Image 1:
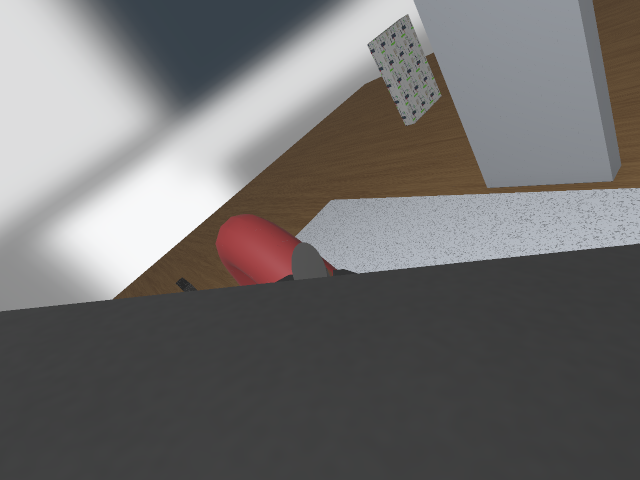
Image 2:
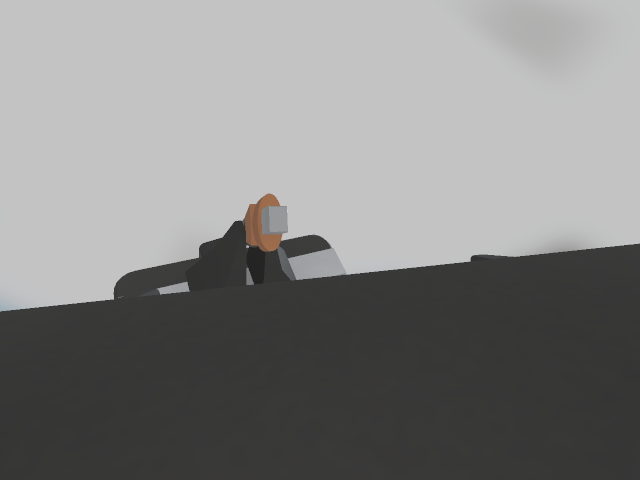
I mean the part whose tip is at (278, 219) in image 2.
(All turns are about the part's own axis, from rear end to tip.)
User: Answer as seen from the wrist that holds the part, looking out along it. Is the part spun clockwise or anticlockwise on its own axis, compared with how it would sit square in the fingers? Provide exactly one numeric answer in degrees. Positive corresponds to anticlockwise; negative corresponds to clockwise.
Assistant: +10

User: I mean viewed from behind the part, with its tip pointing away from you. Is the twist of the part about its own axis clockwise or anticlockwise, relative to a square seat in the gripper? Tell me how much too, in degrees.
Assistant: 10 degrees anticlockwise

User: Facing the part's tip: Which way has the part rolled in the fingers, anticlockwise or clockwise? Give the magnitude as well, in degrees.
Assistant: 10 degrees clockwise

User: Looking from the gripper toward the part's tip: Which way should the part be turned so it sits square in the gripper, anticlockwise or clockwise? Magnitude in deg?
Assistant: 10 degrees clockwise
